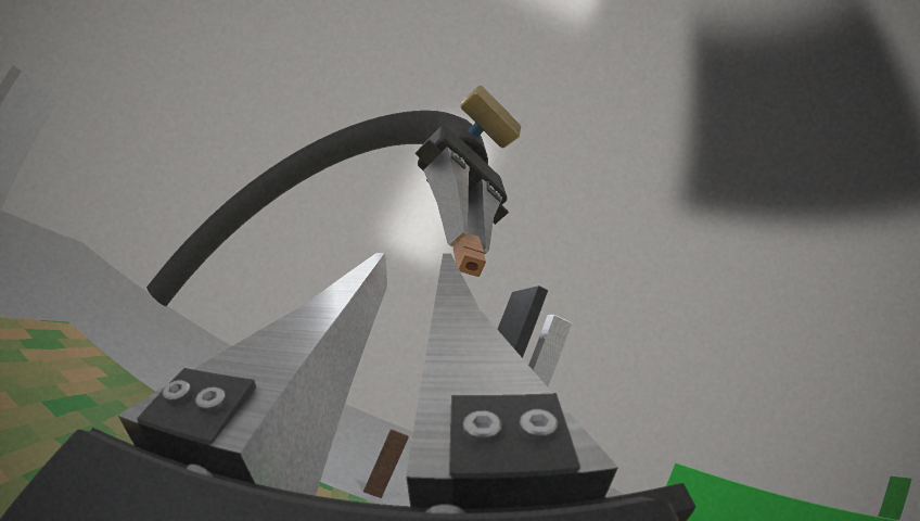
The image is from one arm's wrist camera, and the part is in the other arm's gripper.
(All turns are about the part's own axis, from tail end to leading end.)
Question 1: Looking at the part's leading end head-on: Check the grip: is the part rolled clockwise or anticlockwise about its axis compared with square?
Anticlockwise
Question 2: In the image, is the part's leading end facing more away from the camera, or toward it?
Toward
